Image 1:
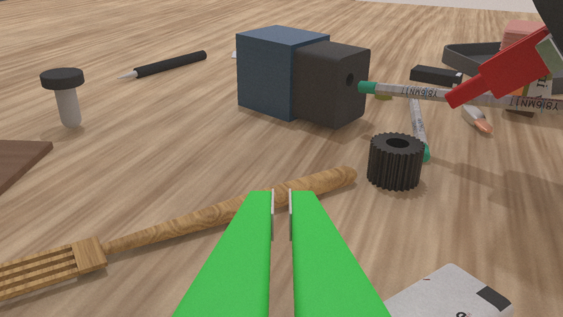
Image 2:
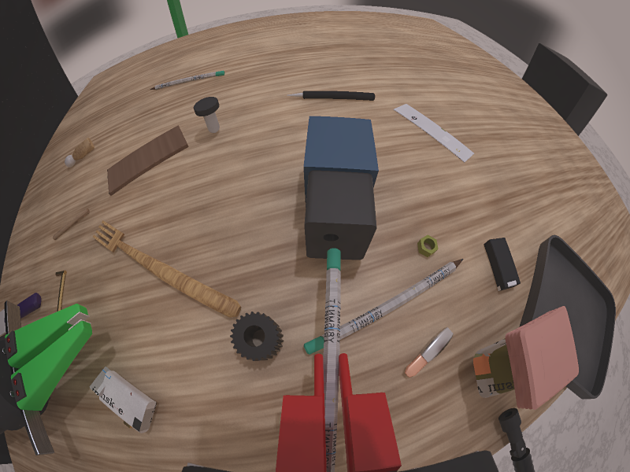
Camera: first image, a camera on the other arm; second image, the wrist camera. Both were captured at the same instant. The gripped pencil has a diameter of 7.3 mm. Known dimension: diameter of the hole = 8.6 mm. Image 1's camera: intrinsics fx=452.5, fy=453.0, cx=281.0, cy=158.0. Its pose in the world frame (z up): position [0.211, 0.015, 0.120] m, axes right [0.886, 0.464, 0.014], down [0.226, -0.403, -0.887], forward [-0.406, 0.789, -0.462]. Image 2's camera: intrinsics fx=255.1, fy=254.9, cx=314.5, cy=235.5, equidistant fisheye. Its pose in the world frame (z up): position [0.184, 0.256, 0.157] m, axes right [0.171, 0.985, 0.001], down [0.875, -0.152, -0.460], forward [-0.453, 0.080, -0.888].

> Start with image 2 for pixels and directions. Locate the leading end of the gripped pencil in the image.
(333, 250)
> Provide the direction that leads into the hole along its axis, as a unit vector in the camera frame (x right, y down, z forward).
[0.05, -0.89, 0.46]
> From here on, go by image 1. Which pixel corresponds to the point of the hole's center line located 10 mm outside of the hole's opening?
(363, 83)
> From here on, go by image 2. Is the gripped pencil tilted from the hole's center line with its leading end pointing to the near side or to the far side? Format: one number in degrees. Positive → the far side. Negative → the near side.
8
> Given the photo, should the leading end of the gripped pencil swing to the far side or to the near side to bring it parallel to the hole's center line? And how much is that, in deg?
8° to the near side
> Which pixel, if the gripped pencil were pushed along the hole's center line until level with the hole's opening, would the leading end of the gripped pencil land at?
(334, 240)
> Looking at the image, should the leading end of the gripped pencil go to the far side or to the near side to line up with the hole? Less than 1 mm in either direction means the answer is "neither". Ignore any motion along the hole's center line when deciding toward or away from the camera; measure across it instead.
Near side
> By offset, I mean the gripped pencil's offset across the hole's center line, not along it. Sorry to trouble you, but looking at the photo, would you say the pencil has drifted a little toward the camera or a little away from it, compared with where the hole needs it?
away
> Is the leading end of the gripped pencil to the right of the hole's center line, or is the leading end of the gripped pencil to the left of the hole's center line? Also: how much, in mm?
1.9 mm right
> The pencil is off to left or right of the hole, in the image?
Right
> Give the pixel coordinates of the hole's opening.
(330, 237)
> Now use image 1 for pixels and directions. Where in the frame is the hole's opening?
(349, 79)
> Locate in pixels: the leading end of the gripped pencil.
(359, 86)
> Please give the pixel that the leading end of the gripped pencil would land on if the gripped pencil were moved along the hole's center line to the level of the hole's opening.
(351, 84)
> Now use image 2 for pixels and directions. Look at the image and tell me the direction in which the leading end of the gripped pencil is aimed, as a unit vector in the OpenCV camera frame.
[0.05, -0.82, 0.57]
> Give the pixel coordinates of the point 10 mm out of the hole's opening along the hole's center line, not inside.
(330, 254)
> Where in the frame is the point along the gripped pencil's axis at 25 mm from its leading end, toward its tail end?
(333, 293)
